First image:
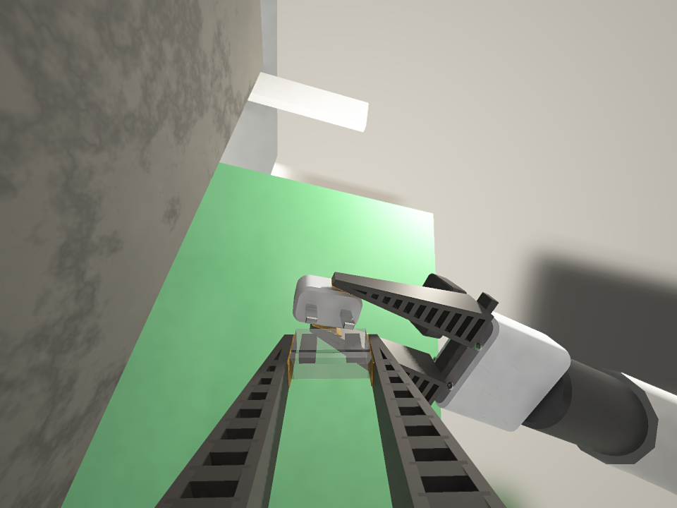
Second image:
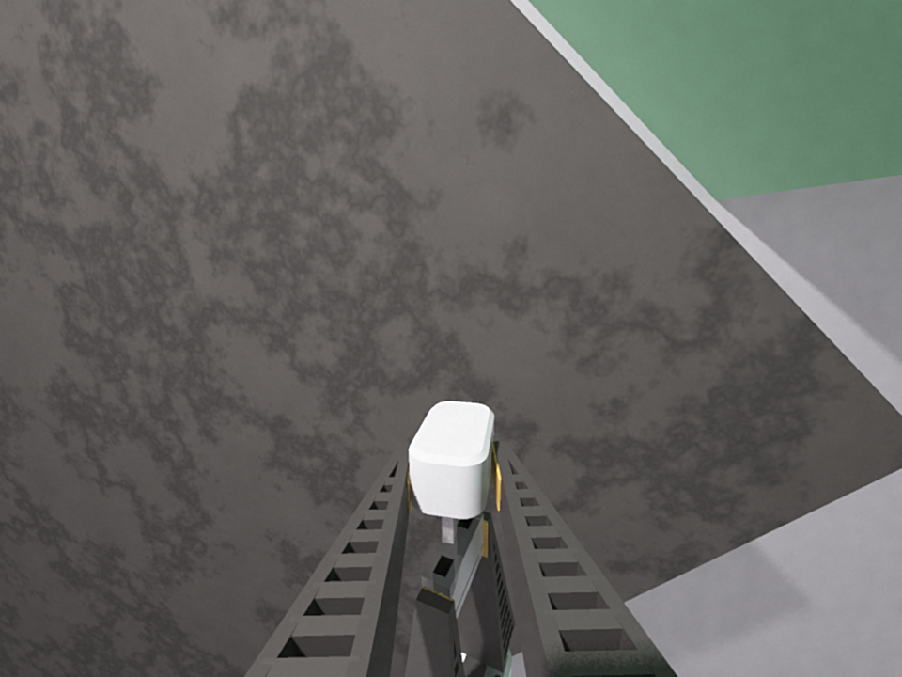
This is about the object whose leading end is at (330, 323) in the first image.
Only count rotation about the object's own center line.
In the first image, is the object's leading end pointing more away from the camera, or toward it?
toward
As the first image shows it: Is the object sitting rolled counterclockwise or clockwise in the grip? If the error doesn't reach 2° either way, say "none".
counterclockwise
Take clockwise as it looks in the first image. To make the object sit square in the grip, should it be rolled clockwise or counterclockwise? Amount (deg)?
11° clockwise
